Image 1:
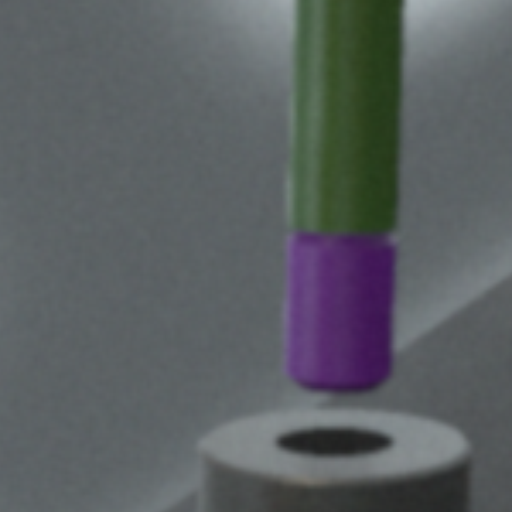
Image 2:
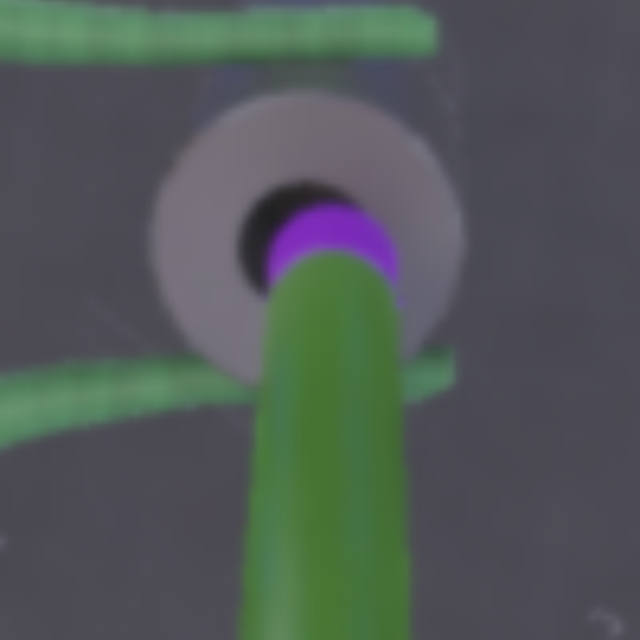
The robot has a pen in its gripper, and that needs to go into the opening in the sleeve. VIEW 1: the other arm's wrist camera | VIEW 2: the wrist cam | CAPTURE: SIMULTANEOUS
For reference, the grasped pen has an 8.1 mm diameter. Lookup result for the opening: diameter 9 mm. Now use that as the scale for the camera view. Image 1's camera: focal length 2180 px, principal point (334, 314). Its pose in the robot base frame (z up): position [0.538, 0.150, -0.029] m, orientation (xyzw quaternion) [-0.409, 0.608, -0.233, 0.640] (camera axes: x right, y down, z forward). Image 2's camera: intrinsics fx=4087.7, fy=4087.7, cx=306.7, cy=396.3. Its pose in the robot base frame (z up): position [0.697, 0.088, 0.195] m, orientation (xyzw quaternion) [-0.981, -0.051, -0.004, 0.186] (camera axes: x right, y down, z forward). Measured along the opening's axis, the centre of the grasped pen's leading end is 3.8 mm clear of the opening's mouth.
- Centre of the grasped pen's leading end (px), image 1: (338, 385)
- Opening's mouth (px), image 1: (334, 441)
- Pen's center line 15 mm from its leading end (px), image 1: (343, 186)
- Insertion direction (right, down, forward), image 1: [0.00, 0.98, 0.20]
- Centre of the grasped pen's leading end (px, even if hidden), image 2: (333, 264)
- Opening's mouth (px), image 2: (306, 248)
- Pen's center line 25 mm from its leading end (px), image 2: (331, 372)
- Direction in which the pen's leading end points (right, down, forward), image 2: [0.01, -0.28, 0.96]
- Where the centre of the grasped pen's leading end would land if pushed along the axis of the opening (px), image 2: (335, 251)
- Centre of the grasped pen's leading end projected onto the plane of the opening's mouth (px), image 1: (338, 435)
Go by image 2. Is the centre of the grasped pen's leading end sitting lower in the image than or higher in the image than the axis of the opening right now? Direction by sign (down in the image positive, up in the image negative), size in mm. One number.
0.2
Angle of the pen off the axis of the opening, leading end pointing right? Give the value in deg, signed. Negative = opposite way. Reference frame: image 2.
-1
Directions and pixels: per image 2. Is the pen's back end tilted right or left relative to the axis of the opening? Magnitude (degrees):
1 degree right
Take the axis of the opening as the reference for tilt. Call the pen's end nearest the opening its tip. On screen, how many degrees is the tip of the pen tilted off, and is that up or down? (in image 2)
2°, up
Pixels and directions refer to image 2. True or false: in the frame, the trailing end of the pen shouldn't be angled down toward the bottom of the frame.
True
